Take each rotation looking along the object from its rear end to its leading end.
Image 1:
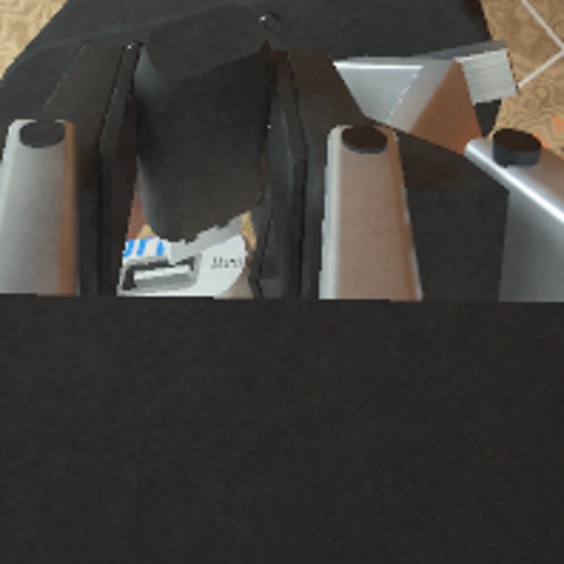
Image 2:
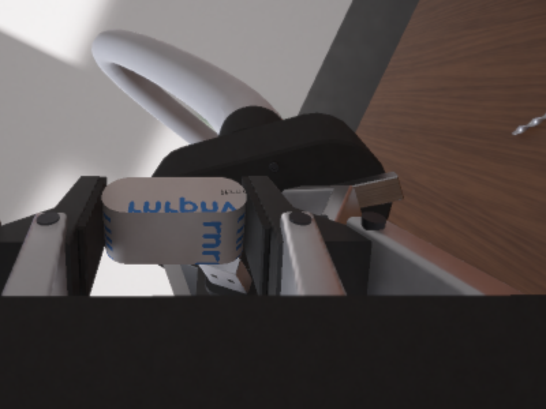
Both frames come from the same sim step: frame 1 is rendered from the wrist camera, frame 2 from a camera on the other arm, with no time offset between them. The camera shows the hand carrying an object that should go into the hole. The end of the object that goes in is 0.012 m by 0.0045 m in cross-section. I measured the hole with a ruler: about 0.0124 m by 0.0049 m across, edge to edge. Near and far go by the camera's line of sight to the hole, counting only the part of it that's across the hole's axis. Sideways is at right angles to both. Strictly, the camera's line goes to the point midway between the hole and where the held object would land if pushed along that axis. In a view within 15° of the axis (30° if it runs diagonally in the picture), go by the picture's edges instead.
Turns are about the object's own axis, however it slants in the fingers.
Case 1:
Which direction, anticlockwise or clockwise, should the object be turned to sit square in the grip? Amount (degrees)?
24.9° clockwise

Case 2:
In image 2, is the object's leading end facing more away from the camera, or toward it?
toward
